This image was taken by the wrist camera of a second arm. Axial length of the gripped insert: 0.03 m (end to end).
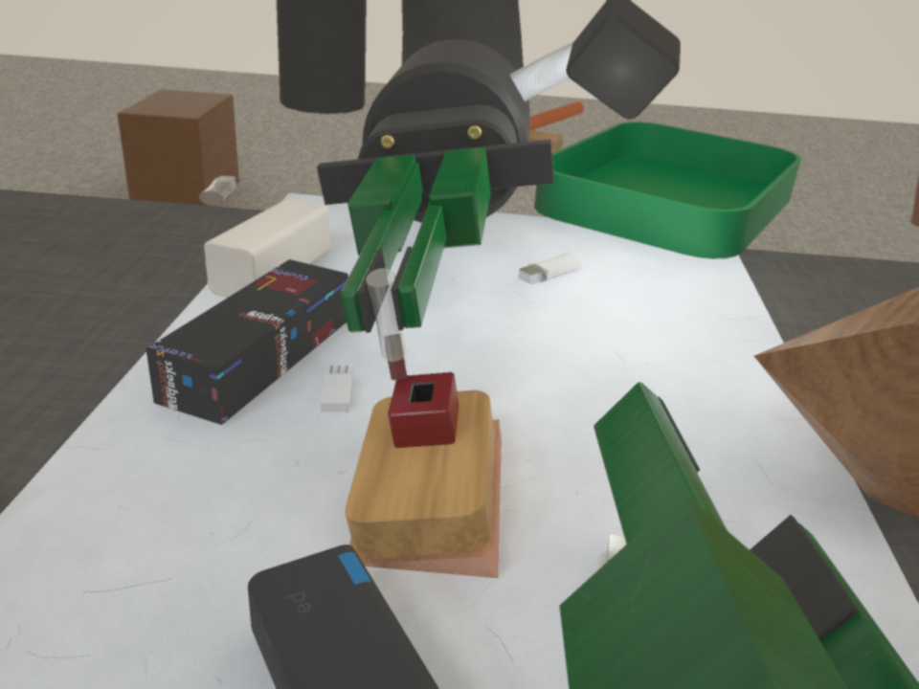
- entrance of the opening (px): (421, 392)
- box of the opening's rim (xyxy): [409, 382, 433, 402]
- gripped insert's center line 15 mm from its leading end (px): (389, 326)
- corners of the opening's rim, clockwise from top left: (413, 384), (433, 382), (430, 400), (409, 402)
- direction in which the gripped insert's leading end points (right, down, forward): [0.13, 0.87, 0.47]
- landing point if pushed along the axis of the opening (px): (400, 379)

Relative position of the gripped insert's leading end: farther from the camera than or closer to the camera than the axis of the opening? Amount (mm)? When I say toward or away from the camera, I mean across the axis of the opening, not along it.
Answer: 9.2 mm farther

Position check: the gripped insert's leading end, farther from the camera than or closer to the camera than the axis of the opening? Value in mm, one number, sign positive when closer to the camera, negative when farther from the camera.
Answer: -9.2

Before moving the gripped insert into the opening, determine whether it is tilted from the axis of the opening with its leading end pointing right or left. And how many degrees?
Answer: 0 degrees

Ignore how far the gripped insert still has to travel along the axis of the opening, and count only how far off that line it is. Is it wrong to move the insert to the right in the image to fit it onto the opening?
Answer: No

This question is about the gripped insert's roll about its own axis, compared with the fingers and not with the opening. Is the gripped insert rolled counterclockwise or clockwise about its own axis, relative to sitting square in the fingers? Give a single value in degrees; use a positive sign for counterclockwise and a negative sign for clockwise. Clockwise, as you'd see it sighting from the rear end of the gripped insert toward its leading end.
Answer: +12
